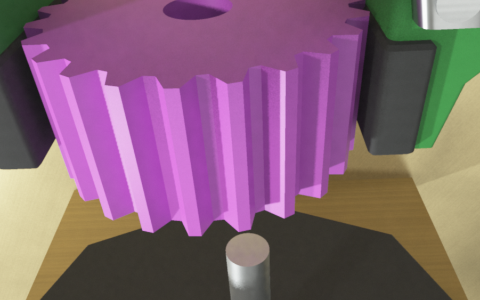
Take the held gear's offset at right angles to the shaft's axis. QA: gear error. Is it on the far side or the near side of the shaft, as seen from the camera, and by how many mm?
Near side, 2.1 mm
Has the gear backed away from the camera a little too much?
No
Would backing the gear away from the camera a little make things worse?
No
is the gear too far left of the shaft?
yes
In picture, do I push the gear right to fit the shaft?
Yes
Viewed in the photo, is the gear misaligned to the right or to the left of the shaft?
Left
